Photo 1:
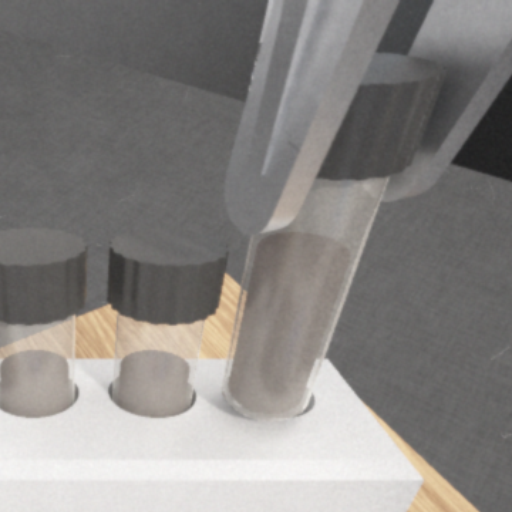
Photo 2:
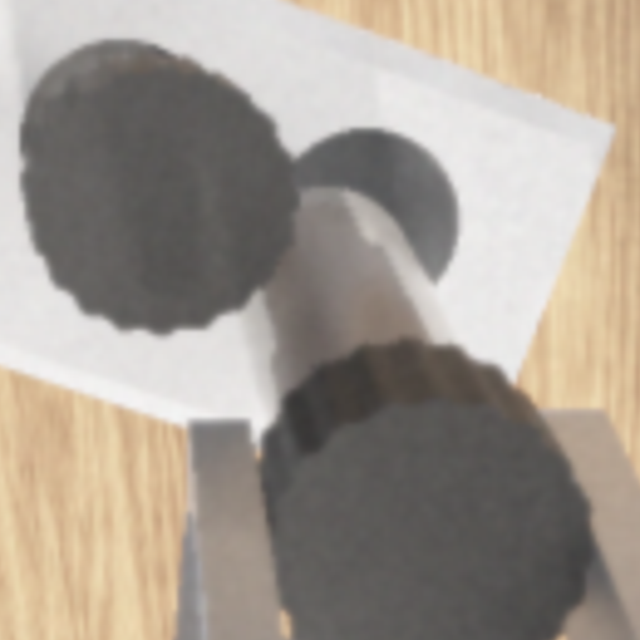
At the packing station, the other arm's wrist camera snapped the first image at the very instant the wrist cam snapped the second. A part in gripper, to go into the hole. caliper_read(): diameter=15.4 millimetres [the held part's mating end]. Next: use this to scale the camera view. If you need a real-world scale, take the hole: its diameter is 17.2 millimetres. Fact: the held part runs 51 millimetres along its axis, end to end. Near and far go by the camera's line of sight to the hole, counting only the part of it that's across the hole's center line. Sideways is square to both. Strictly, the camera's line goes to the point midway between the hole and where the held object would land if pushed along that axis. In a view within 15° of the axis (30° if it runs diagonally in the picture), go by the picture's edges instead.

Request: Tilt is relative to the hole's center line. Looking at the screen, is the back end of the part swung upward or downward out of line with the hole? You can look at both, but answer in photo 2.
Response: downward
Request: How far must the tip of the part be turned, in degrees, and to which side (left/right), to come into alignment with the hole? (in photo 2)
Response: 4.9 degrees, left
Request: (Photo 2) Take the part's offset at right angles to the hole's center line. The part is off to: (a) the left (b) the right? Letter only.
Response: a
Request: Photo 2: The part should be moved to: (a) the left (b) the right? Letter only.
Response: b
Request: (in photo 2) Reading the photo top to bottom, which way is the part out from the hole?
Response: Toward the bottom
